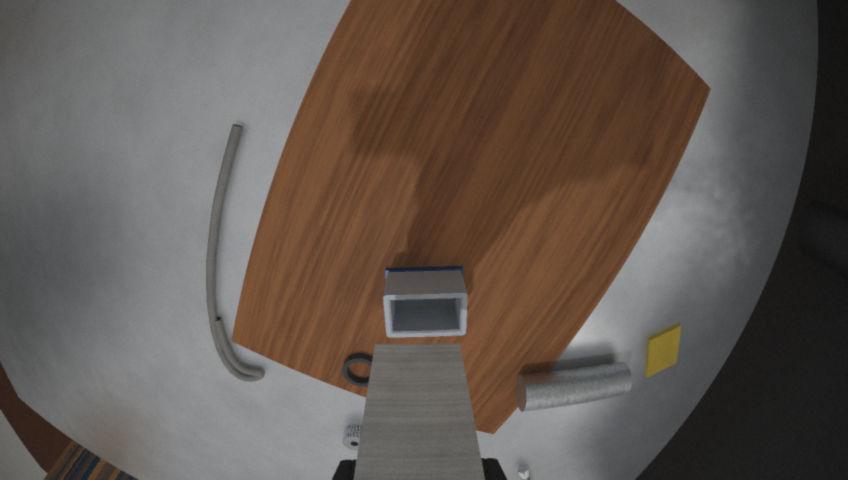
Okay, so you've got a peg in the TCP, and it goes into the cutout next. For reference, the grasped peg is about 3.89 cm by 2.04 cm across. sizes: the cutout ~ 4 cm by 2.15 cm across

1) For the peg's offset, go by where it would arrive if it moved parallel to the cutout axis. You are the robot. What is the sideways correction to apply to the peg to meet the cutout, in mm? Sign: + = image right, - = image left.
+5 mm
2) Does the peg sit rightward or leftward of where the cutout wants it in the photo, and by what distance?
Leftward, 5 mm
